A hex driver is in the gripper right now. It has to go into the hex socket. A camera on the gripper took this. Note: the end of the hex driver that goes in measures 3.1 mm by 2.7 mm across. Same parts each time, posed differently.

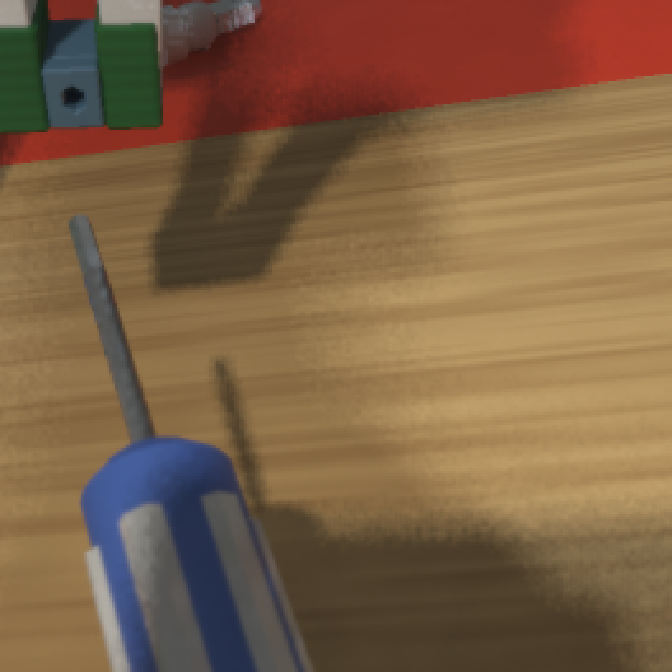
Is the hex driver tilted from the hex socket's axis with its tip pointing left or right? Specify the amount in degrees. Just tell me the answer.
Left, 14°
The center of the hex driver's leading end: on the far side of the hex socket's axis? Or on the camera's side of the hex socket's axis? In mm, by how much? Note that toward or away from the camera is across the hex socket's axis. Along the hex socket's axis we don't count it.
Far side, 6.3 mm
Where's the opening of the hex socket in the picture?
[73, 99]
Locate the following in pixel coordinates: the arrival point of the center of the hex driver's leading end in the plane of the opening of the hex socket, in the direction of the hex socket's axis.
[83, 143]

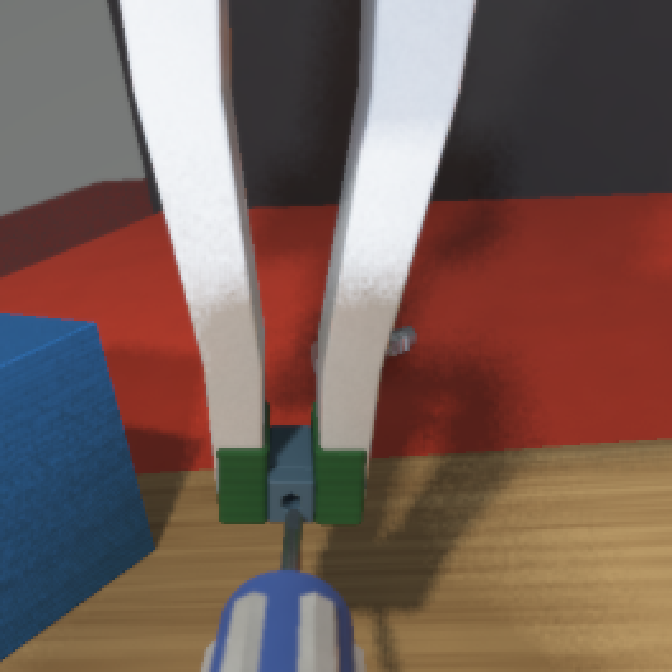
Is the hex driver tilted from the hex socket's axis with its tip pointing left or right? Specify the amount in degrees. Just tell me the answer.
Right, 2°
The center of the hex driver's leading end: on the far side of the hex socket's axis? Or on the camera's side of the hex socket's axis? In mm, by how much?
Far side, 0.9 mm
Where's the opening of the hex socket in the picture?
[291, 503]
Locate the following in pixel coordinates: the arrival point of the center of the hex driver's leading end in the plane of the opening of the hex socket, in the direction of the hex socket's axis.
[294, 507]

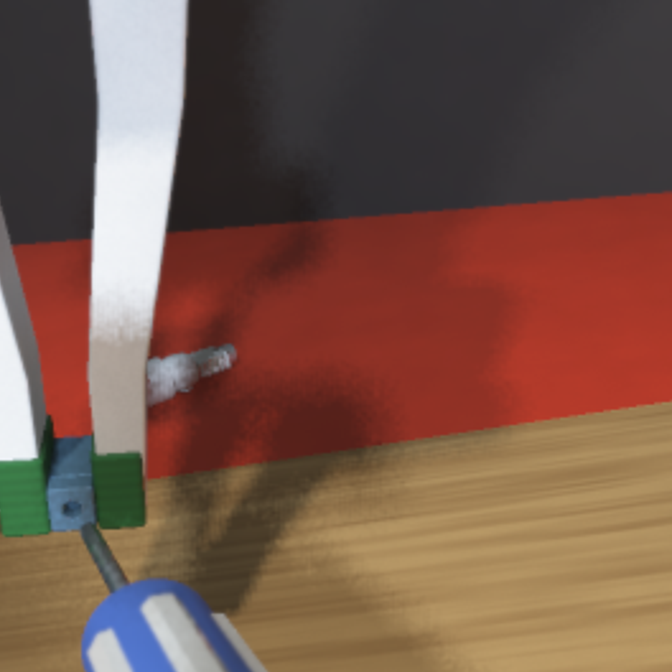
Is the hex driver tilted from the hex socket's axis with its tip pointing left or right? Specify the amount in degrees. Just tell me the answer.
Left, 11°
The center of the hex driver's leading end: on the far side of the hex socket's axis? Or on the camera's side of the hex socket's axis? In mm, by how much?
Camera's side, 1.7 mm
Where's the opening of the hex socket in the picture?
[72, 510]
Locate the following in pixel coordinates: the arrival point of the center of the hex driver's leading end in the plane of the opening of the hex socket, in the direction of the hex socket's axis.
[89, 503]

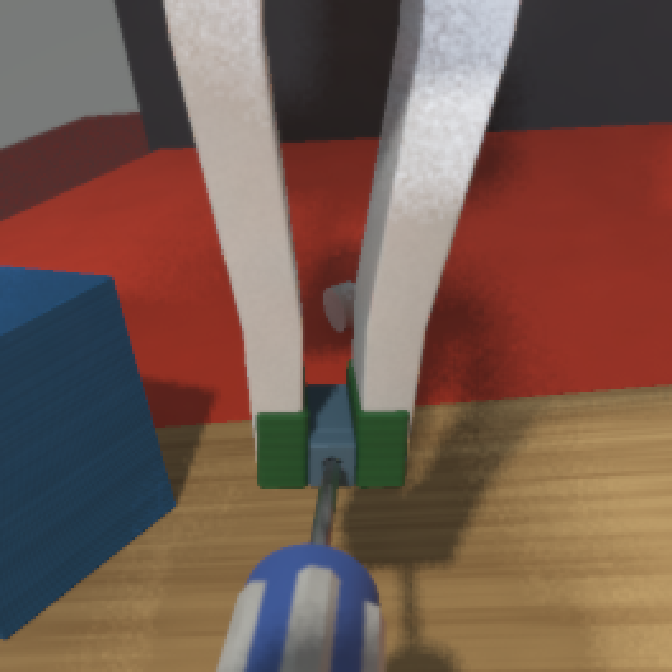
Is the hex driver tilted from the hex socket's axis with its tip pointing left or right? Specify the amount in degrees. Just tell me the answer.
Right, 6°
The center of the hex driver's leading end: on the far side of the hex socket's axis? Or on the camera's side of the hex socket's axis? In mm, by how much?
Camera's side, 1.5 mm
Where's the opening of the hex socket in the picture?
[332, 467]
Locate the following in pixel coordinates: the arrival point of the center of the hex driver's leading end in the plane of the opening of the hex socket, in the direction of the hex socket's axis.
[331, 459]

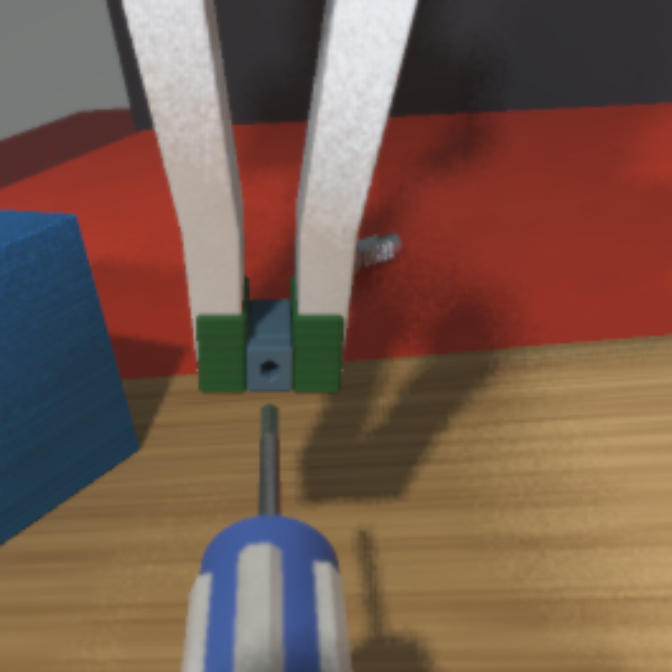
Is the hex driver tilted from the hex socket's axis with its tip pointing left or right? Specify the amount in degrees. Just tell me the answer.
0°
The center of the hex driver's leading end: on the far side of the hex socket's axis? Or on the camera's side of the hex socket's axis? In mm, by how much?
0.0 mm
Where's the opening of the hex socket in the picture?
[269, 370]
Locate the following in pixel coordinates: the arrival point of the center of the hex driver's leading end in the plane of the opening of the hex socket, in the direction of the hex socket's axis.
[269, 370]
